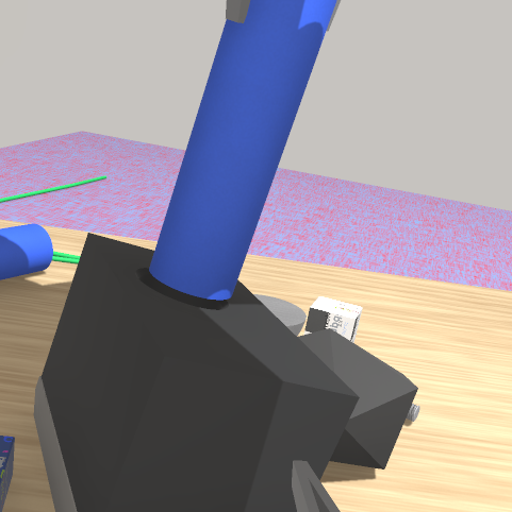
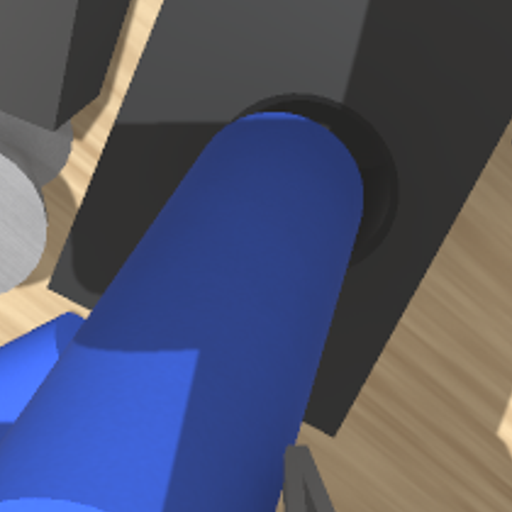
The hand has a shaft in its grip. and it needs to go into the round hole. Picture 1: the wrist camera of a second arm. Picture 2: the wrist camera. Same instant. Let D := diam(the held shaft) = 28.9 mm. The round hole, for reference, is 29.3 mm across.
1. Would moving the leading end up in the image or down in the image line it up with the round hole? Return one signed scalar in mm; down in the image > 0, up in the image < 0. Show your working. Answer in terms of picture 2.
Leading end at (277, 194), round hole at (302, 186)
Gap along the axis ≈ 2.4 mm
Pushed straight in, it lands at (280, 190)
Its miss has a component of 5.2 px down in the image
Scale that way ≈ 5.58 px/mm
Offset = 5.2 / 5.58 = 0.9 mm
So: -0.9
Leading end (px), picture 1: (190, 281)
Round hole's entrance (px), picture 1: (182, 288)
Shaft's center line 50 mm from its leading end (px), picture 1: (239, 133)
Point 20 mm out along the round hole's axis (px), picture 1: (203, 231)
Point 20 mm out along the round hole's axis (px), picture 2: (275, 230)
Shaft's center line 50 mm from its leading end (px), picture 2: (215, 325)
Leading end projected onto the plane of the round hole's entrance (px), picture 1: (188, 287)
